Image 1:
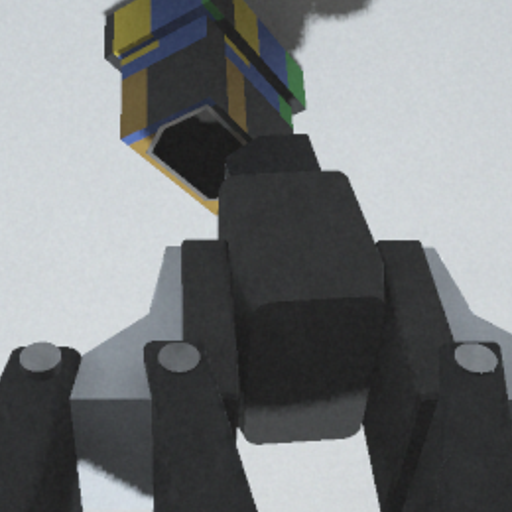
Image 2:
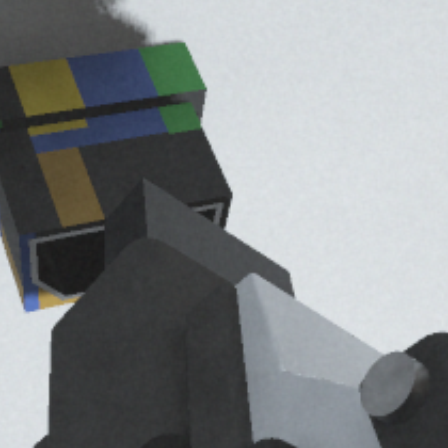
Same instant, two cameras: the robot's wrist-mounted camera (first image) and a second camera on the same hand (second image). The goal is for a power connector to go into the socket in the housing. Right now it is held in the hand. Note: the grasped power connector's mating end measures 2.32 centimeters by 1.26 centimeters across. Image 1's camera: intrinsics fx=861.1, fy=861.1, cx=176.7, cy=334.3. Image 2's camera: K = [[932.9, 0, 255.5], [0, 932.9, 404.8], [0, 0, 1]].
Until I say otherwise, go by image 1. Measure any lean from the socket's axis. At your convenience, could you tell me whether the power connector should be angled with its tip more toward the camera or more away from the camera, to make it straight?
Toward

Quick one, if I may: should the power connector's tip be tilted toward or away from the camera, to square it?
Toward

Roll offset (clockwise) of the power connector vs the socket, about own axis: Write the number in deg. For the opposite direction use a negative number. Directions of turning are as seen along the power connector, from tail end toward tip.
35.9

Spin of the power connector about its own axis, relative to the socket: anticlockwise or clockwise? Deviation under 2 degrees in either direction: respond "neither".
Clockwise

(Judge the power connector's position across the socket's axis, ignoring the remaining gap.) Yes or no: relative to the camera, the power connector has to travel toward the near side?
Yes

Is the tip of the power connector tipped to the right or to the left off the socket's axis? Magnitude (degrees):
Left, 5.7 degrees

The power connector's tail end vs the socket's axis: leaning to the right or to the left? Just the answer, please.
Right
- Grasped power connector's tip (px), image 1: (262, 198)
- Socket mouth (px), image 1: (213, 162)
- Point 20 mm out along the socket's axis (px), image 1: (217, 269)
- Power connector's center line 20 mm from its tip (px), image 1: (283, 276)
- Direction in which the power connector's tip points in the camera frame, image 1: [-0.08, -0.68, 0.73]
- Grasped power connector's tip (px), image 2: (187, 259)
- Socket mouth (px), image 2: (126, 255)
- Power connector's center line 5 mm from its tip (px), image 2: (190, 284)
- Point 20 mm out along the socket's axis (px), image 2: (176, 384)
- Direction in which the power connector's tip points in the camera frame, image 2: [-0.13, -0.73, 0.67]
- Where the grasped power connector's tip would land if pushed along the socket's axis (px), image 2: (171, 220)
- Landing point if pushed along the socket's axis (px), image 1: (260, 166)
